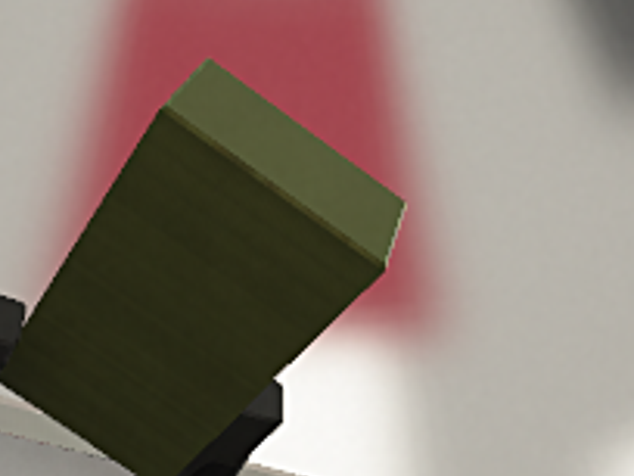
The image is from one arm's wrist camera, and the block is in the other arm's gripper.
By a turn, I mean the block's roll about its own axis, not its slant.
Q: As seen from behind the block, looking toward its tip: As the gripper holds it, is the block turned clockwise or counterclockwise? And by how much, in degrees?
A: 21 deg counterclockwise
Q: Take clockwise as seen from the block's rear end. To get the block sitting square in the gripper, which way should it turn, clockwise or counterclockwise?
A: clockwise
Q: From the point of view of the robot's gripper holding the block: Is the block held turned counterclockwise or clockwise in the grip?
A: counterclockwise
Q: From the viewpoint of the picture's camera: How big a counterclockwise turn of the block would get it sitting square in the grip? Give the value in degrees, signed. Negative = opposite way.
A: +21
